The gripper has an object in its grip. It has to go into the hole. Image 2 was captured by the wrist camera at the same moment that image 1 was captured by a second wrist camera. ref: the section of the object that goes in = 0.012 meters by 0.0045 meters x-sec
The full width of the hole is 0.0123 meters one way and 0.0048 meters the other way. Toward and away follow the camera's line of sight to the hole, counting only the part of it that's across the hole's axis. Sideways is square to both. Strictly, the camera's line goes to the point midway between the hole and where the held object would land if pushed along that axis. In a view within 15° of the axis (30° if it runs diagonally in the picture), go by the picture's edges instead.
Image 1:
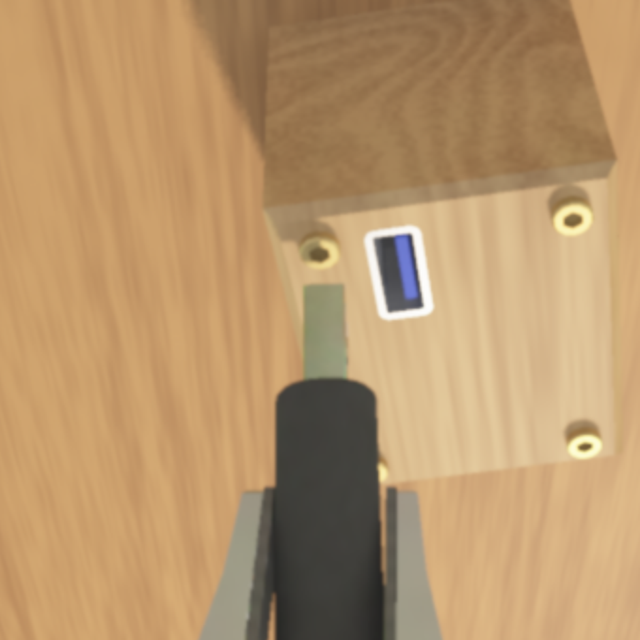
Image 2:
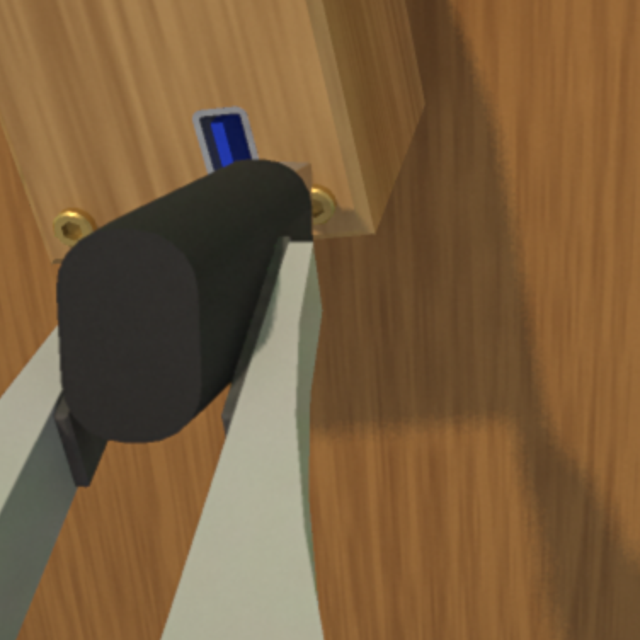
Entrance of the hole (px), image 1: (399, 273)
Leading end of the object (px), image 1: (325, 309)
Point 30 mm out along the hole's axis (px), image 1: (415, 475)
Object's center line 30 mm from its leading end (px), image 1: (329, 575)
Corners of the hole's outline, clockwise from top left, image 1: (371, 236), (413, 231), (425, 309), (386, 314)
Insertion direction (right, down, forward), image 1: [-0.05, -0.68, 0.73]
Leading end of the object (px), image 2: (292, 217)
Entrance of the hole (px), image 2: (232, 164)
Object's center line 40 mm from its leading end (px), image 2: (156, 317)
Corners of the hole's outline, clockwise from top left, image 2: (198, 116), (240, 112), (266, 210), (226, 214)
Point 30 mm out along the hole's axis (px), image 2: (136, 309)
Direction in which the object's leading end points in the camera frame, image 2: [0.04, -0.15, 0.99]
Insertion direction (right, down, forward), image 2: [0.05, -0.44, 0.90]
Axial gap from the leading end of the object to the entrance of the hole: 7.9 mm
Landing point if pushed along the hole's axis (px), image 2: (309, 183)
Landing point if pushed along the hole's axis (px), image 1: (324, 262)

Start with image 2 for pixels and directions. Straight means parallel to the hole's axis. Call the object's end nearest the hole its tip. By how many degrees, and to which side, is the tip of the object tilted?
9° to the right

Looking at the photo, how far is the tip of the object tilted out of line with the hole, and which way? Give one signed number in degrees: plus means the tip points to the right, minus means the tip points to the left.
9°

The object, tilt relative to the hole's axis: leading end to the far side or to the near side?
Far side

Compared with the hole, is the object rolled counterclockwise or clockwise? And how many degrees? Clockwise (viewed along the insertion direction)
Clockwise, 7 degrees

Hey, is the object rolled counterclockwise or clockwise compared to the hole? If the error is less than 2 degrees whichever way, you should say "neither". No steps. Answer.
Clockwise

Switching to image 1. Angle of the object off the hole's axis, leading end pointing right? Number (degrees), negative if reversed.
1

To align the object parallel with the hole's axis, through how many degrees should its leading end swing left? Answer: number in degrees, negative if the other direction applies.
1
